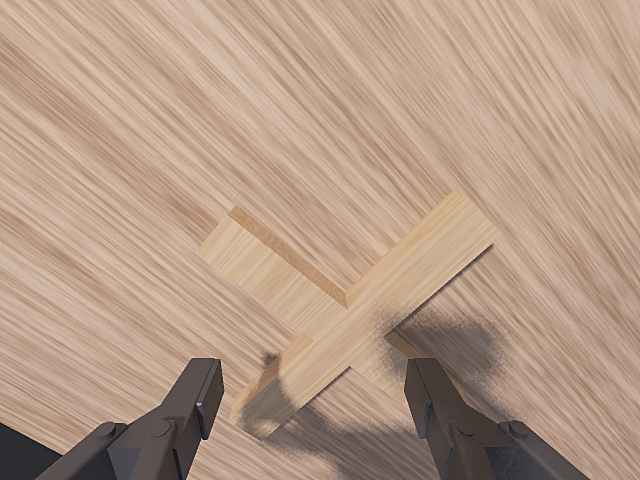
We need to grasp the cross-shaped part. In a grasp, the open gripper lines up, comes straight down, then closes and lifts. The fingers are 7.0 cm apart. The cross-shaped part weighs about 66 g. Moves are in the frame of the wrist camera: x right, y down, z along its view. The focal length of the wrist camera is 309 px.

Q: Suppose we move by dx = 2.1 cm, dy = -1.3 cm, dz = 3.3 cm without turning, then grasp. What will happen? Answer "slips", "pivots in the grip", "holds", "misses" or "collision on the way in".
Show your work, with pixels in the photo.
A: Open fingertips: [286, 318] and [428, 318]
Their height above the table: 1.0 cm
Way in: a finger hits the cross-shaped part at [283, 312].
Answer: collision on the way in

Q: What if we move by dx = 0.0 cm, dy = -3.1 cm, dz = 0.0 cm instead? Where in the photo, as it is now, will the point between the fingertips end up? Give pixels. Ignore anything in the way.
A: [314, 295]

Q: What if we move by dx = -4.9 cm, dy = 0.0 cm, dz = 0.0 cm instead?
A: [185, 374]

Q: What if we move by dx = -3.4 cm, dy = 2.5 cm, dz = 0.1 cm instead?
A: [227, 438]

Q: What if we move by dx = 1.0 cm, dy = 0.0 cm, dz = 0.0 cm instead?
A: [340, 374]

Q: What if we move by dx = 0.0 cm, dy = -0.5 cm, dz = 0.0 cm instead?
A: [314, 362]
